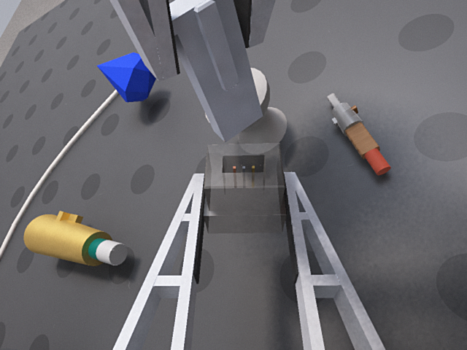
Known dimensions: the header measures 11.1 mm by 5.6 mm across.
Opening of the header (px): (243, 163)
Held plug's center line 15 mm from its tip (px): (218, 68)
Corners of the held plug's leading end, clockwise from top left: (214, 132), (250, 107), (263, 117), (225, 143)
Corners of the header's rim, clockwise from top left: (222, 155), (264, 155), (265, 172), (222, 172)
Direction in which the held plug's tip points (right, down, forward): [0.26, 0.56, 0.79]
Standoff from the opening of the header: 13 mm
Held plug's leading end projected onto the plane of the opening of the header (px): (239, 159)
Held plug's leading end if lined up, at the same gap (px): (243, 129)

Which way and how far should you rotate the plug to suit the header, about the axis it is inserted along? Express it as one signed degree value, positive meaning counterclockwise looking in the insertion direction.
-35°

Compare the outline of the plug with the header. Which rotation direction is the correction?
Clockwise

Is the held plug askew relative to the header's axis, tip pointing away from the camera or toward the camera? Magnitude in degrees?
0°

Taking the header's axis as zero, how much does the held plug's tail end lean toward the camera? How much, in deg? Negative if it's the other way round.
0

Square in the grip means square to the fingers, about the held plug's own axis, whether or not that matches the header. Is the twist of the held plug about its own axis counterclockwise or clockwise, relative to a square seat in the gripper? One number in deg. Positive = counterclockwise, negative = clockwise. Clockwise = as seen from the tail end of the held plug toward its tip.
-1

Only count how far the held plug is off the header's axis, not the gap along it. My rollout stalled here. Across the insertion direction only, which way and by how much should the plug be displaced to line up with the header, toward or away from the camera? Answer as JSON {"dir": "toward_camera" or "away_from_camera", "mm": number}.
{"dir": "toward_camera", "mm": 2}

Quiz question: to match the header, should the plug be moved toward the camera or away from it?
Toward it

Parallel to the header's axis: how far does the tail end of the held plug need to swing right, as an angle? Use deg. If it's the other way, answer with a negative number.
13
